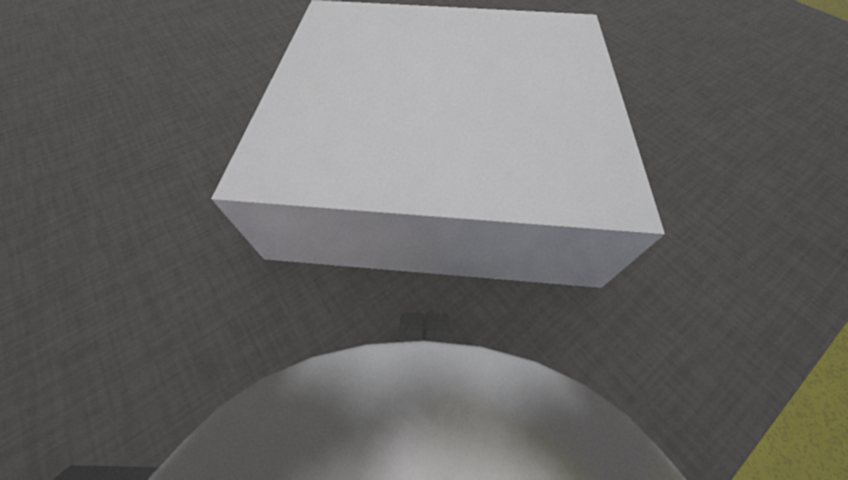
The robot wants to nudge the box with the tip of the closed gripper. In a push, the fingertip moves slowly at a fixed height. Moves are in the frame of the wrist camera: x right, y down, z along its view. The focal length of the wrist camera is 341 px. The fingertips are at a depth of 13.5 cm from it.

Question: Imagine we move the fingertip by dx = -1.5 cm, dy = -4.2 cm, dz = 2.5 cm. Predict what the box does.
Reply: It slides, and turns clockwise by about 10° (seen from above).
